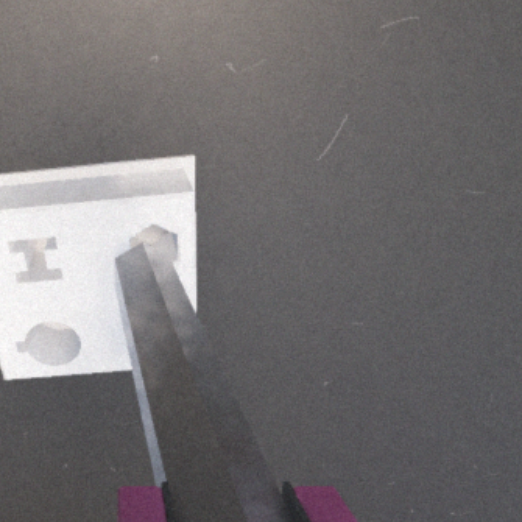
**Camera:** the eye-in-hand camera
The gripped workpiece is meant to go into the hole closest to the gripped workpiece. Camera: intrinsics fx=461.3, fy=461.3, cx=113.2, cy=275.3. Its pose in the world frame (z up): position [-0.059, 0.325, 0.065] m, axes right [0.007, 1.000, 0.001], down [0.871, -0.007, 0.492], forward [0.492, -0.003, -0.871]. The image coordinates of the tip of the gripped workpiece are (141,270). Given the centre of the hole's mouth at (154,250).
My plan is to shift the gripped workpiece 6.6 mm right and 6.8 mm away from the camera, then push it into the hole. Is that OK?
Not yet. Tilt the gripped workpiece's rear end 5.9° left, pivoting on its tip. Twist it 5.7° counterclockwise, as seen from its rear end. Then make that move, and guide it straight in.
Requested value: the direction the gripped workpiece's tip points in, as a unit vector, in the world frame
[0.01, -0.10, -0.99]
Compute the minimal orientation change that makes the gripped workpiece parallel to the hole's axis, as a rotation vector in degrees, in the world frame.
[6, 0, 0]
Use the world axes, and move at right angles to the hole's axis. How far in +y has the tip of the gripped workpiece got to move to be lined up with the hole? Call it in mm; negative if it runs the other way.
+7.6
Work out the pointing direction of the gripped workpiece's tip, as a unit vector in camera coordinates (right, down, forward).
[-0.10, -0.48, 0.87]
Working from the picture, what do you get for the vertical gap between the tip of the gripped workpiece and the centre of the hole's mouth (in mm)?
29.5 mm
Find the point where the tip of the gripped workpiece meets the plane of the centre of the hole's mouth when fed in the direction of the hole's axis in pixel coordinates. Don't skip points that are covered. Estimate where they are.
(137,238)
